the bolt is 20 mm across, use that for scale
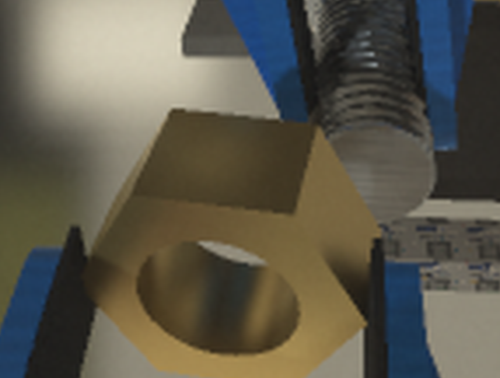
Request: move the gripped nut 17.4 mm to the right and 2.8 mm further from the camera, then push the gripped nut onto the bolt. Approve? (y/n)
No. Tilt the gripped nut's tail end 7° to the right, pivoting on its leading end. Then make that move, and push it straight on.
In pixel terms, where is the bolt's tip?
(371, 179)
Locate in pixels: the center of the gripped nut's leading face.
(245, 210)
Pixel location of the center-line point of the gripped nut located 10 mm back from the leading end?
(229, 262)
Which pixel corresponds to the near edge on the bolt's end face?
(376, 130)
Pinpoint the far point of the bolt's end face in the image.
(366, 223)
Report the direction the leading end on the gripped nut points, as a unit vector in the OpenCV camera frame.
[0.13, -0.74, 0.66]
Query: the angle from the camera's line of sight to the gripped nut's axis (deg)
44
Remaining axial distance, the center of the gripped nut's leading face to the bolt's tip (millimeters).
11.3 mm
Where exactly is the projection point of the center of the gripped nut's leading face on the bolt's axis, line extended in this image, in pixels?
(372, 231)
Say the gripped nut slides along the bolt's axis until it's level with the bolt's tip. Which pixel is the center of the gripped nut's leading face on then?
(252, 158)
